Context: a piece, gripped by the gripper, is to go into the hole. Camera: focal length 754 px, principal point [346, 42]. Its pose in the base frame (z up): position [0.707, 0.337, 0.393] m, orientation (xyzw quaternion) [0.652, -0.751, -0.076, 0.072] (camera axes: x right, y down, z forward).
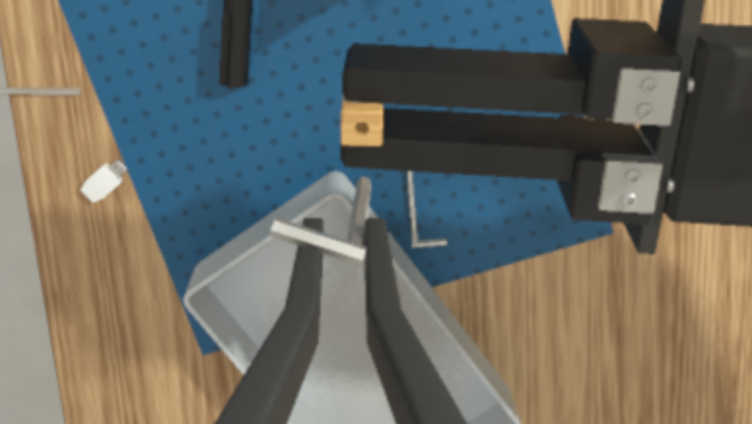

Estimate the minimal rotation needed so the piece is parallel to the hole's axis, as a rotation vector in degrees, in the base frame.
[1, -14, 1]

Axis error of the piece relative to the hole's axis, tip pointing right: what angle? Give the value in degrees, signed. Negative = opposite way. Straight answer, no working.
3

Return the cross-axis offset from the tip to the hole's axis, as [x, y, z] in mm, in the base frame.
[4.2, 0.1, 0.5]

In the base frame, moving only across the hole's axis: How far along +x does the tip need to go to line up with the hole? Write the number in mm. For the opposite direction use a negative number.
4.2

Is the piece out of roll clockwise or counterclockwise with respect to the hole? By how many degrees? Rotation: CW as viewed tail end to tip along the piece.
Can't tell exactly from this view: probably between 30° clockwise and 7° counterclockwise. I'd look again from closer, or from another side.

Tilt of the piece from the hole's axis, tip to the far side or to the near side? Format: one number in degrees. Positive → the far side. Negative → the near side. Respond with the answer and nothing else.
14

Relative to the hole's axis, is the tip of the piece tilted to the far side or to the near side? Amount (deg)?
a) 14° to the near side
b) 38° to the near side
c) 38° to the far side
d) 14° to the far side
d

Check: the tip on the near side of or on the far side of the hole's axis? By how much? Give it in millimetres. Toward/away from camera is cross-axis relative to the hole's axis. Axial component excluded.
Far side, 4.2 mm

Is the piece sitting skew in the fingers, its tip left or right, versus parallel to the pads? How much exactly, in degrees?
Right, 4°

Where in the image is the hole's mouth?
[361, 128]

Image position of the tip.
[364, 183]

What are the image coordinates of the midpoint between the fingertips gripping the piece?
[343, 237]

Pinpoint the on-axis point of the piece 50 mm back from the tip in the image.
[354, 252]

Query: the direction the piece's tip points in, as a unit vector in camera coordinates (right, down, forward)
[0.06, -0.10, 0.99]

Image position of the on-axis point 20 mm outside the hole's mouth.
[361, 161]

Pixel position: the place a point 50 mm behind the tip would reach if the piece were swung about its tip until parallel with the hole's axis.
[365, 305]

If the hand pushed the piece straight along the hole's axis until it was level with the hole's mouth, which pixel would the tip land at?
[363, 141]
